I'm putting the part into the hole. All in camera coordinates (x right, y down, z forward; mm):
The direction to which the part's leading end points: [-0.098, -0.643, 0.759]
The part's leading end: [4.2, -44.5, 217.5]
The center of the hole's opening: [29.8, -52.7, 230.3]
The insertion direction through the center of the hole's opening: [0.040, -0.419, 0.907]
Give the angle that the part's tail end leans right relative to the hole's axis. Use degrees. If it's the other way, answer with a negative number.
8

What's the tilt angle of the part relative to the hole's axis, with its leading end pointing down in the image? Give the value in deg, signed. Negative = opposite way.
-15

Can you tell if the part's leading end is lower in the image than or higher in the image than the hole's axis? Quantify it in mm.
lower, 2.1 mm

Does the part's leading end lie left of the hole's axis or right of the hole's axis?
left
